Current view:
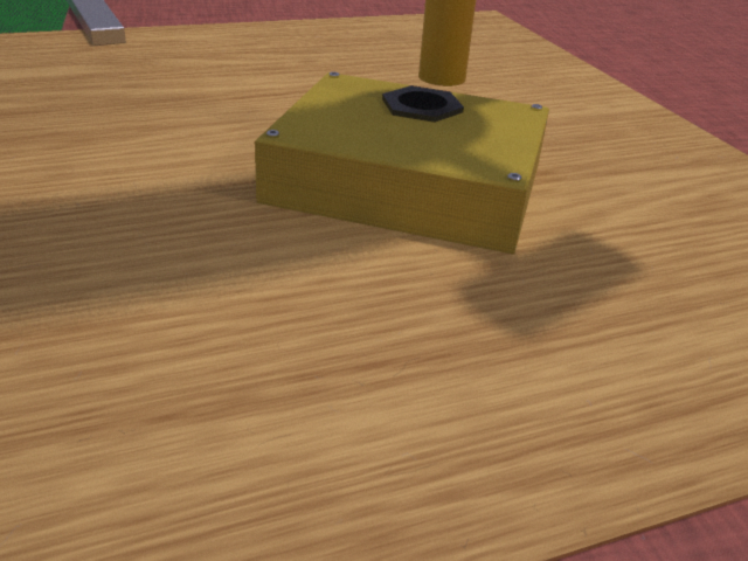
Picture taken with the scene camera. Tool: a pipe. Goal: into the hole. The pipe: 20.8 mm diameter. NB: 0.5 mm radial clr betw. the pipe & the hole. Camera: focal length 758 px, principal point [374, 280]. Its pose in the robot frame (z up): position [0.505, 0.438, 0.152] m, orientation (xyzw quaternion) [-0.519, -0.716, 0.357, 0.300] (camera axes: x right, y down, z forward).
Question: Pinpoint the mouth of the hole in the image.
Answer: [422, 100]
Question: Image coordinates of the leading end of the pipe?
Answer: [442, 77]
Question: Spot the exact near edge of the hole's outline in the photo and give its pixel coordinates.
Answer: [421, 109]
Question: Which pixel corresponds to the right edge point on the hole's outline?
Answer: [447, 102]
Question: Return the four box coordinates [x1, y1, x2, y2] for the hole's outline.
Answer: [398, 91, 447, 109]
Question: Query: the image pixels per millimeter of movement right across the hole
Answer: 2.3
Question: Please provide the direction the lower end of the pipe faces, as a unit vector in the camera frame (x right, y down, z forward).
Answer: [-0.06, 0.82, 0.56]
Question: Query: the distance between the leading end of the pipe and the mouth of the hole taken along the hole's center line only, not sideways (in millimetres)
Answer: 8 mm
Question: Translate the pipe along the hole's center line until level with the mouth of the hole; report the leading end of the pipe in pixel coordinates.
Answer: [440, 95]
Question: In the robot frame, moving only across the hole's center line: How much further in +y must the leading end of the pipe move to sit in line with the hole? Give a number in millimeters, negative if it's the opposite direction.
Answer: -6
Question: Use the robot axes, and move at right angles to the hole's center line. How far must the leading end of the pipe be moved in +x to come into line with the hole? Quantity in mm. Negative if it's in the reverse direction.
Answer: 9
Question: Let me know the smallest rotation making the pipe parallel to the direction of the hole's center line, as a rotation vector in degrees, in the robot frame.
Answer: [0, 0, 0]
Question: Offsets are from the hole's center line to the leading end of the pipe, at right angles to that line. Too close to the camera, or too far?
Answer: Too far.
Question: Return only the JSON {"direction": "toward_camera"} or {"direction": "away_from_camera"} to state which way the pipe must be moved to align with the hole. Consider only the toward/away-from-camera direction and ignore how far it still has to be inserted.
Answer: {"direction": "toward_camera"}
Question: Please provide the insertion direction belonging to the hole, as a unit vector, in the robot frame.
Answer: [0.00, 0.00, -1.00]
